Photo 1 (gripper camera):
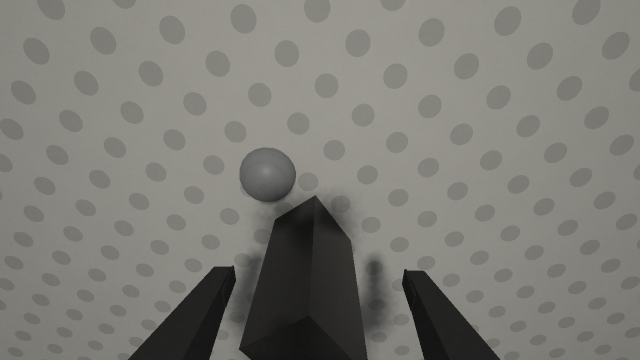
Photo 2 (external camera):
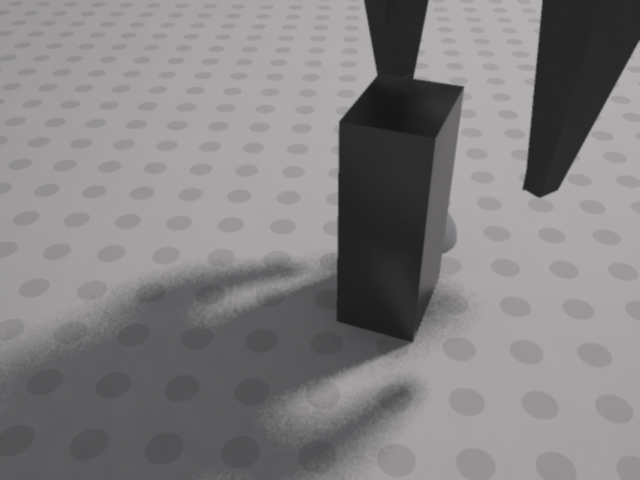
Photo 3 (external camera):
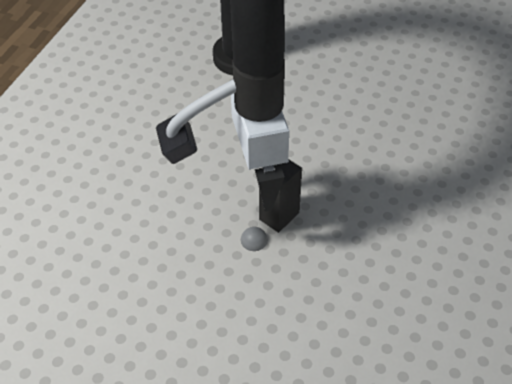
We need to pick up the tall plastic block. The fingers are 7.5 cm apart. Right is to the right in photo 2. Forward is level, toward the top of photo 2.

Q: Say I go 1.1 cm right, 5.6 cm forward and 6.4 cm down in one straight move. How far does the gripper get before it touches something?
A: All the way
